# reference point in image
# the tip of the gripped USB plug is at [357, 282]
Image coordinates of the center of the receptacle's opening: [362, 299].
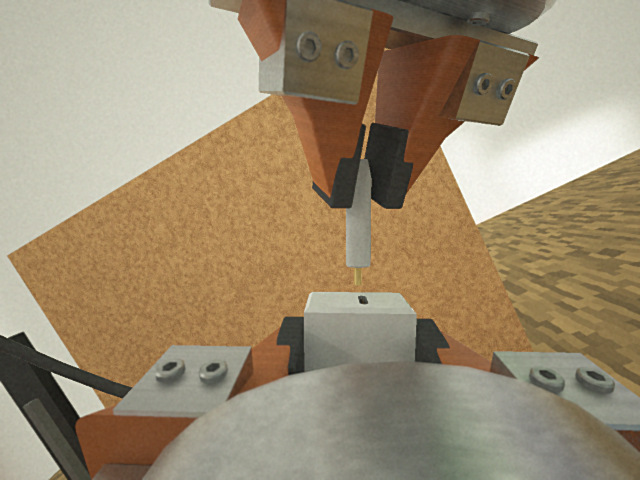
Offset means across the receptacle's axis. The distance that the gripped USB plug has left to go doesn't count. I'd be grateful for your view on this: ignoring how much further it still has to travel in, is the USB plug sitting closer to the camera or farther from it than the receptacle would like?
farther
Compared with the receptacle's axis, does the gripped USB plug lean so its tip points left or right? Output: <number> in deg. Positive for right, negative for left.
1
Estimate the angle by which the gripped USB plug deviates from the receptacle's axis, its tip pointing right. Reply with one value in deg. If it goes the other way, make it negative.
1
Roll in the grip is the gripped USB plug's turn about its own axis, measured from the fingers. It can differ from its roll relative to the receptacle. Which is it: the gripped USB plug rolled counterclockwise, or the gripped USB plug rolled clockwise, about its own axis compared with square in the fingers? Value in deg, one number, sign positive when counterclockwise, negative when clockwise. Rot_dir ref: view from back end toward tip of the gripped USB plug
-25
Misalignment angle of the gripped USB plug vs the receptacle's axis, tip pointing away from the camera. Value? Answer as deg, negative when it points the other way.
1
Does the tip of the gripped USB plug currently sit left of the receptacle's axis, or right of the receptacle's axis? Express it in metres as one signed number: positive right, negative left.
-0.0018
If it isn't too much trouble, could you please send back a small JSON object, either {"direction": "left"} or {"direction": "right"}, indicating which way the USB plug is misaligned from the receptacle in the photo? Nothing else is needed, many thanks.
{"direction": "left"}
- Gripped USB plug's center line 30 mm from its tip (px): [357, 197]
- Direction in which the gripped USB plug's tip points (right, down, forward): [0.02, 0.99, 0.14]
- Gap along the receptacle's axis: 0.0028 m
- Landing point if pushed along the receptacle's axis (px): [357, 290]
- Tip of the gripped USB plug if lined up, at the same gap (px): [363, 291]
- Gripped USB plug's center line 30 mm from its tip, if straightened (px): [359, 197]
